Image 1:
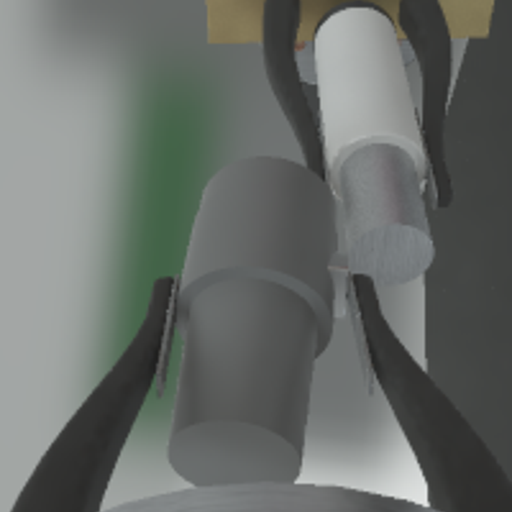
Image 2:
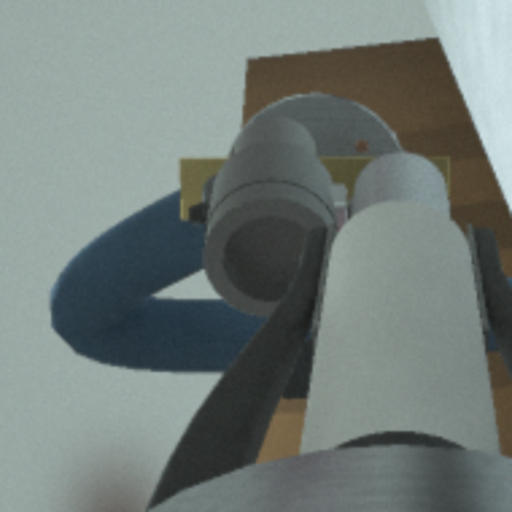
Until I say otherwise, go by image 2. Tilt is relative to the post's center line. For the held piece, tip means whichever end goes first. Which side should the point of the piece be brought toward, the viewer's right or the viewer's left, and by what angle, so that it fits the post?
The viewer's left, 6°
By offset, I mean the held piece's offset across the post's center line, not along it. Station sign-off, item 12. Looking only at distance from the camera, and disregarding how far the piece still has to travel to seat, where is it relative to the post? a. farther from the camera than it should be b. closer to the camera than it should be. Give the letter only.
a
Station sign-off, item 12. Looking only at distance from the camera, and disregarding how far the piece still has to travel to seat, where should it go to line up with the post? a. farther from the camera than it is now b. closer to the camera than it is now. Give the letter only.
b
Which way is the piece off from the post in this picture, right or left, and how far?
Left, 26.4 mm
